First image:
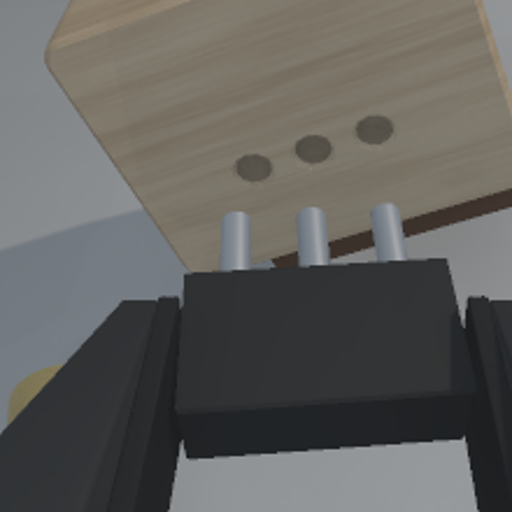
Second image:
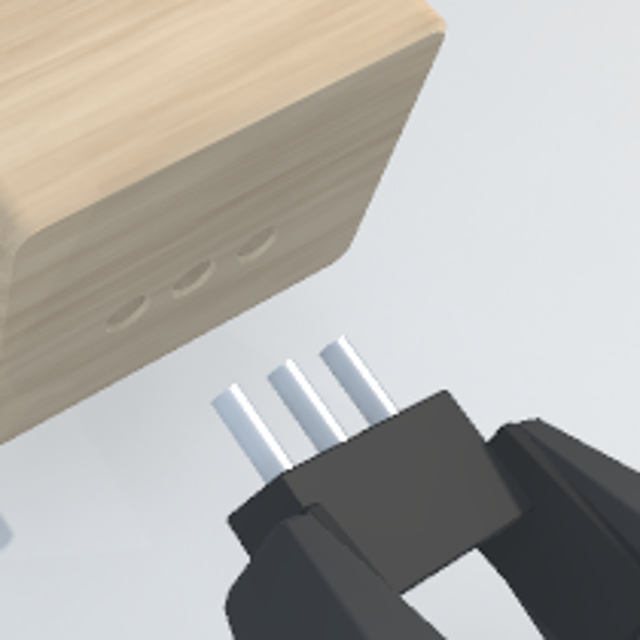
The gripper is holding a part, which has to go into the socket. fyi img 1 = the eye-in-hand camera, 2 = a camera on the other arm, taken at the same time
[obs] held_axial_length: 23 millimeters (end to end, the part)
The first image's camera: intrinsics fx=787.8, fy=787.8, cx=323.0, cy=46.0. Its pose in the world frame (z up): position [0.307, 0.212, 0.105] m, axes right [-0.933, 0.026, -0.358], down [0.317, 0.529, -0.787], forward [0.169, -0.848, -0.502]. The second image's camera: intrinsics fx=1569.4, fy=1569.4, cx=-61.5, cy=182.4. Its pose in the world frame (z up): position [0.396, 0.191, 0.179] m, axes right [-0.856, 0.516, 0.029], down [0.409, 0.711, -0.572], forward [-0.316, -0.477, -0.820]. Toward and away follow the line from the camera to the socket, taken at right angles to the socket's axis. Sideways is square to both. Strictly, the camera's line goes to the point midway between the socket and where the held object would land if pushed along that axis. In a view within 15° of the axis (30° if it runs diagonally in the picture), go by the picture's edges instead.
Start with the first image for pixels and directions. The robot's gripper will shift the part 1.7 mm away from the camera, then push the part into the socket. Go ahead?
No. Tilt the part's back end 3° left and 8° toward the camera, pivoting on its leading end. Turn it 21° counterclockwise, as seen from its back end. Then make that move, and guide it straight in.

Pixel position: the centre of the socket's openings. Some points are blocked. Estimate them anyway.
(313, 152)

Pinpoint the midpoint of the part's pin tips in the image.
(311, 216)

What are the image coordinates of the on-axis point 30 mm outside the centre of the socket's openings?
(318, 365)

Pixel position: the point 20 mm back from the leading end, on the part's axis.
(325, 398)

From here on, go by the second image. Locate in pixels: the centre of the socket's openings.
(194, 278)

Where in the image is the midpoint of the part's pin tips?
(280, 368)

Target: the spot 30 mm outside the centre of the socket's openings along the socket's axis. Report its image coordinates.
(392, 525)

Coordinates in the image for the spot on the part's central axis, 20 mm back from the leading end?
(410, 553)

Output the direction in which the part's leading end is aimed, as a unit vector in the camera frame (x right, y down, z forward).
[-0.51, -0.78, 0.36]

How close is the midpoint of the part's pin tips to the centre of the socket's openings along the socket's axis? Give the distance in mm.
12.9 mm

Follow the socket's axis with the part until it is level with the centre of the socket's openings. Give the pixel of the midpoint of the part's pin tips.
(199, 268)

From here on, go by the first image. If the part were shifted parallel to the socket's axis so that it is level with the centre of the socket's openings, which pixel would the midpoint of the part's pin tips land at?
(309, 141)

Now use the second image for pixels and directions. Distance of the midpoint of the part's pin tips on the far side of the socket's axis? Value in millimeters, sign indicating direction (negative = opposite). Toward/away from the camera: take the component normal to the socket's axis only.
-1.5

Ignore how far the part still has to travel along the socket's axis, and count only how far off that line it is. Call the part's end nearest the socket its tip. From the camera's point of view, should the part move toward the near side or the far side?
Toward the far side.
